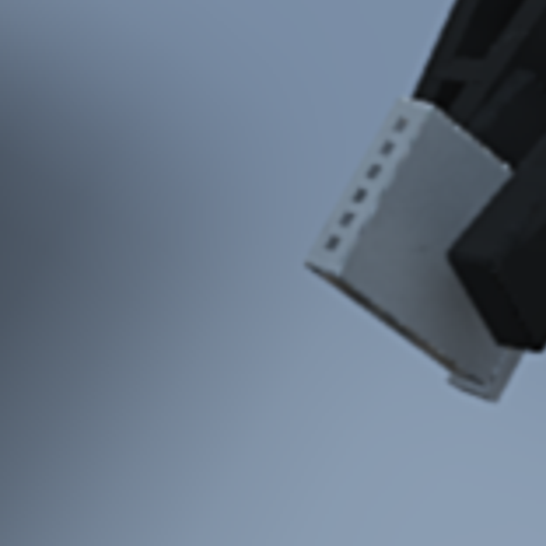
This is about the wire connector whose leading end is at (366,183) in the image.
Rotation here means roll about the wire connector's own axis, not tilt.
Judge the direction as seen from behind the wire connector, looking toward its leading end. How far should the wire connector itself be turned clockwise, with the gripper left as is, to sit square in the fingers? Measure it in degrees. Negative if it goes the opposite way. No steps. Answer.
+7
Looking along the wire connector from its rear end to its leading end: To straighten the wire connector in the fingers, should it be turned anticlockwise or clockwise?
Clockwise
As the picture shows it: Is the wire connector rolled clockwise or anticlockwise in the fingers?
Clockwise
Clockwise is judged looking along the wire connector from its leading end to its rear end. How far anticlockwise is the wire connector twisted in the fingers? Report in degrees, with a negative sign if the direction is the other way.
-7
